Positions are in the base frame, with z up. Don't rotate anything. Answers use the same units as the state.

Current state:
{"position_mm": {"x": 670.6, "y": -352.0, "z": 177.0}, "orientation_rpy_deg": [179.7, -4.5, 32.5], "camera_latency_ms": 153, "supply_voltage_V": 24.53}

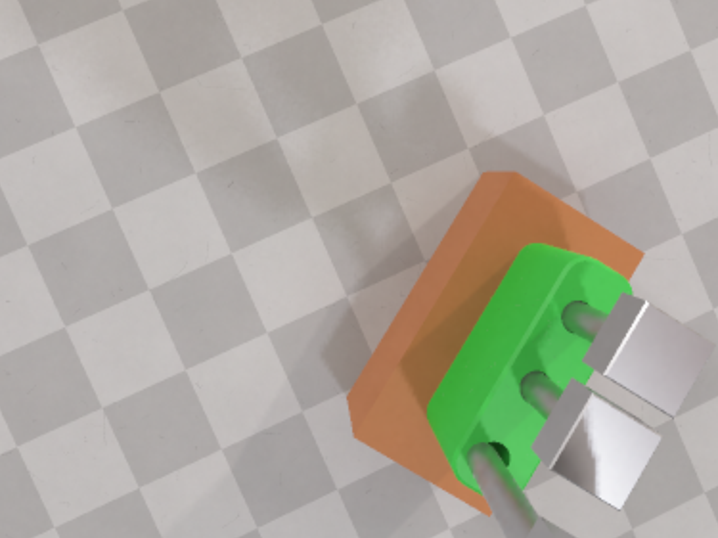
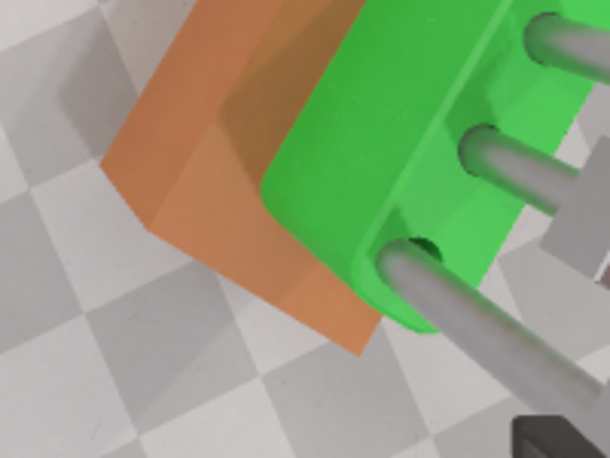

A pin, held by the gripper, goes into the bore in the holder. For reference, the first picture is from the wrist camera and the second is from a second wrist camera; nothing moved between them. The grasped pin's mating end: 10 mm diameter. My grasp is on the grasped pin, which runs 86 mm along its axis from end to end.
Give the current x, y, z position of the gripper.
{"x": 670.6, "y": -352.0, "z": 177.0}

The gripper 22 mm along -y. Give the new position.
{"x": 670.6, "y": -374.0, "z": 177.0}

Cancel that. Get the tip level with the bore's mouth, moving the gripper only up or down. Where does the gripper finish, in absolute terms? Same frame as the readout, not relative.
{"x": 670.6, "y": -352.0, "z": 176.7}
